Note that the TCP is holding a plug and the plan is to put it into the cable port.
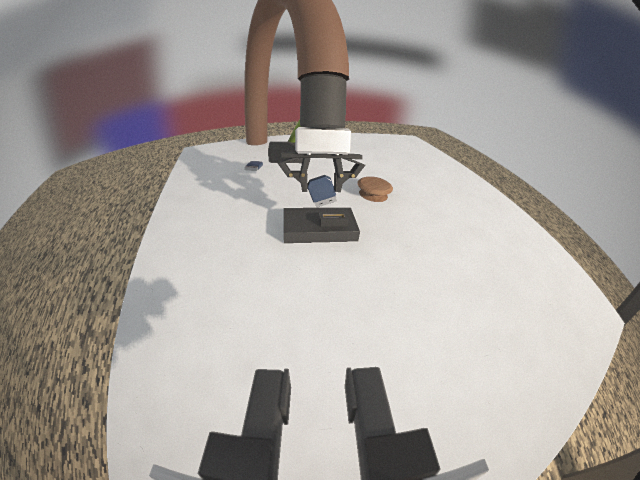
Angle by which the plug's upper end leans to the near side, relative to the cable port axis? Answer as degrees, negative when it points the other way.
4
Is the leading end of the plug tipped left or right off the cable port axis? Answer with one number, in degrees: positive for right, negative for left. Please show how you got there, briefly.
Leading end at (326, 203)
30 mm back along its center line: (319, 184)
If it were straight, that would be at (328, 183)
The difference has a component of 8.4 px left
At about 0.79 px/mm, that's 8.4 / 0.79 = 10.6 mm
Its upper end leans asin(10.6 / 30) = 21° that way, so its leading end points right
Answer: 21
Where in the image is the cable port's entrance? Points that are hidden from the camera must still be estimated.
(333, 215)
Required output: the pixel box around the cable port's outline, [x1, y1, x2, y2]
[322, 214, 344, 217]
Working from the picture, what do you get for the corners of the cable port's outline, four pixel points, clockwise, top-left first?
(322, 214), (343, 214), (344, 217), (323, 217)
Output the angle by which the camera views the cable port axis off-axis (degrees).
56
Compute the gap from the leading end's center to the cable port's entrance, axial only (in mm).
21.3
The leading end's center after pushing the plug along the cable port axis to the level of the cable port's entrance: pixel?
(325, 216)
